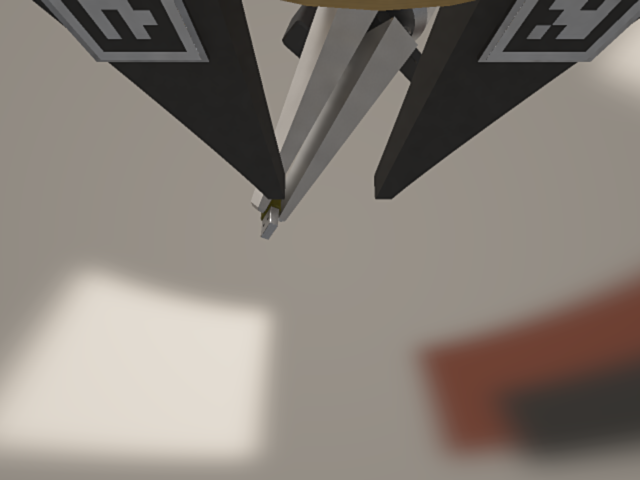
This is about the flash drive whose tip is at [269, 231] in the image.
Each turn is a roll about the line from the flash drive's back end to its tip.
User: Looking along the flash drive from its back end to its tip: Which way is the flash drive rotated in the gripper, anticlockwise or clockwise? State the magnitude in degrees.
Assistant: 9° clockwise
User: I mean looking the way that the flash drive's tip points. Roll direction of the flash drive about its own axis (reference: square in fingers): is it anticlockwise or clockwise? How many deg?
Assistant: 9° clockwise
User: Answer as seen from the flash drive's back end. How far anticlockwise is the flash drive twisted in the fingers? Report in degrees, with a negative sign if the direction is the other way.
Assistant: -9
